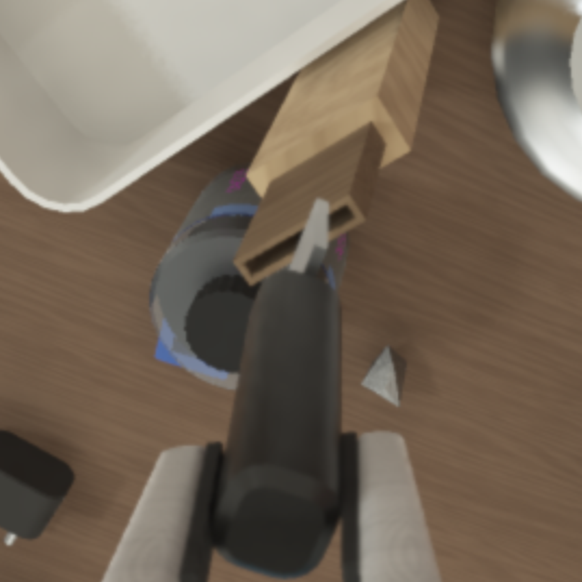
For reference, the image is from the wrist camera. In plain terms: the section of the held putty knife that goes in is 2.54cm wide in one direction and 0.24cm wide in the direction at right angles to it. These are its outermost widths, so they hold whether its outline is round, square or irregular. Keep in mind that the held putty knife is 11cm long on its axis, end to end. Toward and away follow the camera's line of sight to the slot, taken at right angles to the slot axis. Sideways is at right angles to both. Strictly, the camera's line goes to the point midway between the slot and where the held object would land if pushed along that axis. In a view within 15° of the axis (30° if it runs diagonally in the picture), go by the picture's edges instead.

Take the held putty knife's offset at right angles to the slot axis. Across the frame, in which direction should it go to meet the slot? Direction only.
left

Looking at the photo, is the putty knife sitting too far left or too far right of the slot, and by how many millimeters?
Too far right, 0.8 mm

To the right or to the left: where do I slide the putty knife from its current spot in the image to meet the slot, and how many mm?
To the left, 0.8 mm

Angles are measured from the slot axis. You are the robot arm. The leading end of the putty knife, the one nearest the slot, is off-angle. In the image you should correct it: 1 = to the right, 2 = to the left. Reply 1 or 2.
1

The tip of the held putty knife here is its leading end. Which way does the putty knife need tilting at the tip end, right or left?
Right

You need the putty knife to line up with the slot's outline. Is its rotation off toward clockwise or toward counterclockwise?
It's off toward counterclockwise.

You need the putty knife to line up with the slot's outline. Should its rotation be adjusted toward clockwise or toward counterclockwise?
It should be adjusted toward clockwise.

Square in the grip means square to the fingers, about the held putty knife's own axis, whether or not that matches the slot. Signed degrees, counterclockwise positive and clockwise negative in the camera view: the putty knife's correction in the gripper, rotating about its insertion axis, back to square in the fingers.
26.3°

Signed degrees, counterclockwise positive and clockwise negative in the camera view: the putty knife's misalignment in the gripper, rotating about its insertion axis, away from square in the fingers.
-26.3°

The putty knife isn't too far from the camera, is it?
No, it isn't.

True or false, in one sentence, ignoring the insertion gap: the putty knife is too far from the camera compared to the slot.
False, it is not too far from the camera.

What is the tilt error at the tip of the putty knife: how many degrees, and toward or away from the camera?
7.3° away from the camera

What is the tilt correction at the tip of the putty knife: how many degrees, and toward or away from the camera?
7.3° toward the camera

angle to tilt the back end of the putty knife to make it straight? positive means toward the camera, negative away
-7.3°
